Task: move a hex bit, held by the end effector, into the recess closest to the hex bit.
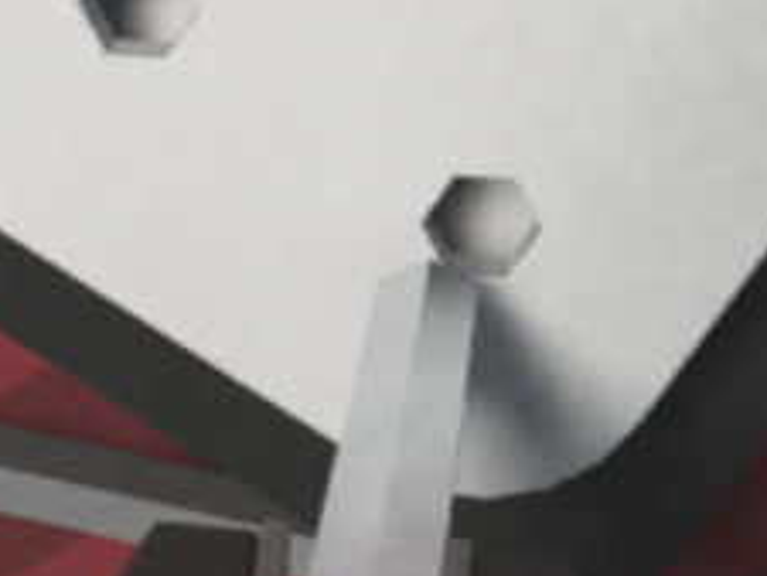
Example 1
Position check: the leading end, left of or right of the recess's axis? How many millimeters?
3.7 mm left
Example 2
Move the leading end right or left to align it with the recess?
Right
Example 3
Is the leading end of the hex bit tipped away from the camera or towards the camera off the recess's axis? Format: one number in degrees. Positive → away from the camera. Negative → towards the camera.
1.2
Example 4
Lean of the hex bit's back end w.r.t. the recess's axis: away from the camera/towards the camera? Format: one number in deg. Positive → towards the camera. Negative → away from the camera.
1.2
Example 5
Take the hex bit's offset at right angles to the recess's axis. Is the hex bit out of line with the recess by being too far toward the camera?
No
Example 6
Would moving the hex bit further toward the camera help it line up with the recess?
Yes
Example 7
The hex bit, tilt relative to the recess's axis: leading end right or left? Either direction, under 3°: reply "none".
none
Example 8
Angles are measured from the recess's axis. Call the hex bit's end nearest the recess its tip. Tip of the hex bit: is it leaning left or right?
Right.
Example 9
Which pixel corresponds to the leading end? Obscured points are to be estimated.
(425, 309)
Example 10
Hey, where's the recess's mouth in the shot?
(482, 228)
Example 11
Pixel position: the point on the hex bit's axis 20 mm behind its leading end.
(402, 439)
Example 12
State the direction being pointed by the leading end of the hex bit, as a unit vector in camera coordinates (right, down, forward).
[0.08, -0.16, 0.98]
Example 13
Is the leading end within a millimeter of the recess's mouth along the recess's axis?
No
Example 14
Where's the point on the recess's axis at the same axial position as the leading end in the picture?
(481, 250)
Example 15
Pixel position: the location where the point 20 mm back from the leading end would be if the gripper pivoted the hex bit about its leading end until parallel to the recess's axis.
(413, 446)
